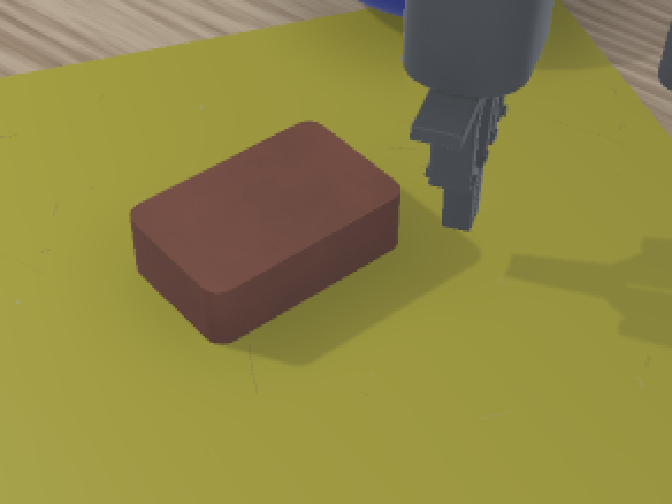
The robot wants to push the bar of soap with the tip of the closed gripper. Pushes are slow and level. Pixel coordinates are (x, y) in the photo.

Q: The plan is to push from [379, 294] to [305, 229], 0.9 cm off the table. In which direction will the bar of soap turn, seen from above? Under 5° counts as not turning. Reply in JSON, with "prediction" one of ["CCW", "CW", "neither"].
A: {"prediction": "CCW"}
